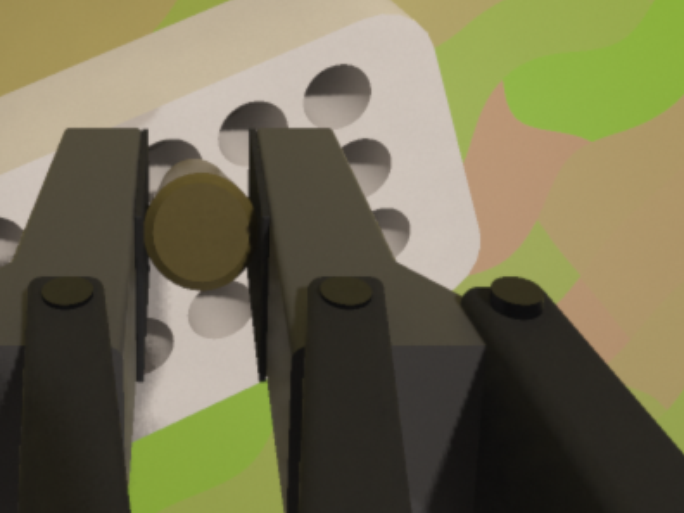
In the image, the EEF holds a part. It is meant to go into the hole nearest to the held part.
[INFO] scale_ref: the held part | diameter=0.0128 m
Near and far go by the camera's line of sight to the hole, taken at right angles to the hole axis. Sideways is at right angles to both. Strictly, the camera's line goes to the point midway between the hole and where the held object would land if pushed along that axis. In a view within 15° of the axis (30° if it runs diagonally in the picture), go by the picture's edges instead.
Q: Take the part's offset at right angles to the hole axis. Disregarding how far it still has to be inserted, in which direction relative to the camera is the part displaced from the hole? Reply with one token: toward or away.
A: toward
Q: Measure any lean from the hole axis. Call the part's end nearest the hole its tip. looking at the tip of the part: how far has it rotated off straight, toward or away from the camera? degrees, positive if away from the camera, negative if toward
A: +33°
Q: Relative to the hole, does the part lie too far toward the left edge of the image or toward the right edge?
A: It lies too far toward the right edge.
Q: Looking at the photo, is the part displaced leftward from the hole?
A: No
